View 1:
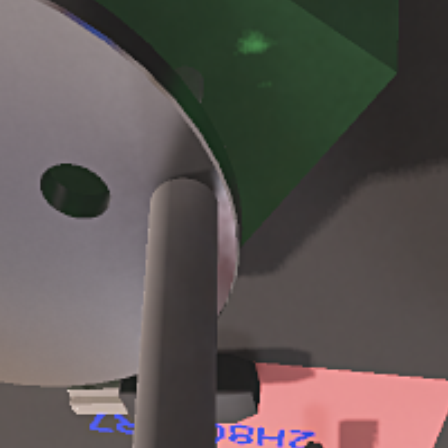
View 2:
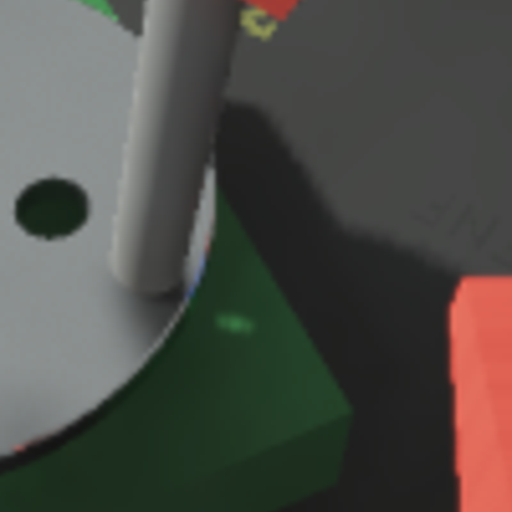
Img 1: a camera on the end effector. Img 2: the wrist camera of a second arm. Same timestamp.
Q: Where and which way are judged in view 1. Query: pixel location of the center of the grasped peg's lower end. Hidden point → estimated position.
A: [184, 206]
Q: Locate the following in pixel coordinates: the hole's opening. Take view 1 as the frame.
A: [75, 192]
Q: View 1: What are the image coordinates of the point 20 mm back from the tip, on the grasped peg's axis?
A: [179, 314]
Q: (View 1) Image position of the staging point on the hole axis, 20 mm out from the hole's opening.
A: [46, 305]
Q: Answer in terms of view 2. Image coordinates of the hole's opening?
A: [52, 208]
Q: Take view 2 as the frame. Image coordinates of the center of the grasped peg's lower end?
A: [147, 262]
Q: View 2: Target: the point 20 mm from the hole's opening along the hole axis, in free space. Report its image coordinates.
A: [38, 107]
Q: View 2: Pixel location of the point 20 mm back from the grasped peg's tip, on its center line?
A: [165, 164]
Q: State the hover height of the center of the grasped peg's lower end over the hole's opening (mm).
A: 0.7 mm
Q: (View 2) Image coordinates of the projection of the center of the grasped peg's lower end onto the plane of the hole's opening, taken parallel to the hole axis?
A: [148, 265]
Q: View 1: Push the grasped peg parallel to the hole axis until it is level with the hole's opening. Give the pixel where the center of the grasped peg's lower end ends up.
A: [185, 203]
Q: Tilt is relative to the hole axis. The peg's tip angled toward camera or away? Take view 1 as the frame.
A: away
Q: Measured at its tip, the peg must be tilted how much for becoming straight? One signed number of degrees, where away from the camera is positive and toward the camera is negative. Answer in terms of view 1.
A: -5.4°
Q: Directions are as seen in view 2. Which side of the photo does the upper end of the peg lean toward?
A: The right.
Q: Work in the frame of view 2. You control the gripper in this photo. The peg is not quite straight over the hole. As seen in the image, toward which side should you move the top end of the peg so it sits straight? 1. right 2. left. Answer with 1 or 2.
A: 2
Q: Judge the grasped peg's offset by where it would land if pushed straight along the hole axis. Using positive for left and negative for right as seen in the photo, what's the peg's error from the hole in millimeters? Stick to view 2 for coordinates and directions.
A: -11.4 mm
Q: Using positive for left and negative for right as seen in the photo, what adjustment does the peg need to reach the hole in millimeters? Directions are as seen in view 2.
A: +11.4 mm
